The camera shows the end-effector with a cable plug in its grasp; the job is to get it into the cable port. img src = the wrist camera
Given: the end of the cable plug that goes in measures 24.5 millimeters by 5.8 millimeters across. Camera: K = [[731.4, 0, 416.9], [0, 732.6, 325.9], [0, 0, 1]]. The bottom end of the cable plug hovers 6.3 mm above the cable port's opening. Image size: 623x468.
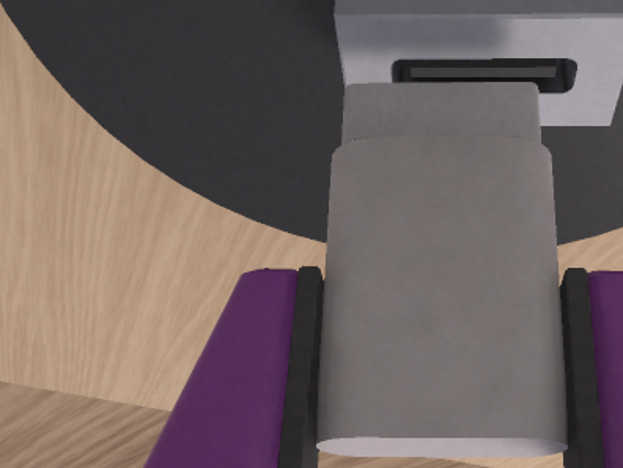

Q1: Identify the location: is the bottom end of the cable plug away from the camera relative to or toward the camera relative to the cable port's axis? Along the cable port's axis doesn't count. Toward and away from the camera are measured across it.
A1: Toward
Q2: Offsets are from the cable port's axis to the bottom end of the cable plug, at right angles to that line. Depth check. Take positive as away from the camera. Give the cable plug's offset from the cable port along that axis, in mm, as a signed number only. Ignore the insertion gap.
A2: -3
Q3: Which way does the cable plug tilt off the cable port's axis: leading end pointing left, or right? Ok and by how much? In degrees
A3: 0 degrees
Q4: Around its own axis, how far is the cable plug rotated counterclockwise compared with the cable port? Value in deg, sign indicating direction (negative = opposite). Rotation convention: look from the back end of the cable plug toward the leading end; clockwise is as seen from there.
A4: 0
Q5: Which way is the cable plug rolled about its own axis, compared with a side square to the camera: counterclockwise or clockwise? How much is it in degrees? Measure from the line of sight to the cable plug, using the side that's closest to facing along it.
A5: 0 degrees
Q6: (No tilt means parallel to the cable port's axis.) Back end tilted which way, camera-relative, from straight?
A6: Away from the camera.
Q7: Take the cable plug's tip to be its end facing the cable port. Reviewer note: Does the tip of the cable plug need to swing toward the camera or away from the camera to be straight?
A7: The tip needs to swing 7° away from the camera.
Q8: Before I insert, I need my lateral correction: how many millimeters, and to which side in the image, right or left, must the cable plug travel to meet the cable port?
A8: 6 mm, right
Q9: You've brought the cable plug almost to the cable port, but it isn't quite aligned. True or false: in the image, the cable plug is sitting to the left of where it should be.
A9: True
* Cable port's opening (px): (483, 76)
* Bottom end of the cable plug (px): (440, 96)
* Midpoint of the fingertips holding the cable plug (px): (441, 286)
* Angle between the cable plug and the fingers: 5 degrees
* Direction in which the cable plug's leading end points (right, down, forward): [0.01, -0.93, 0.35]
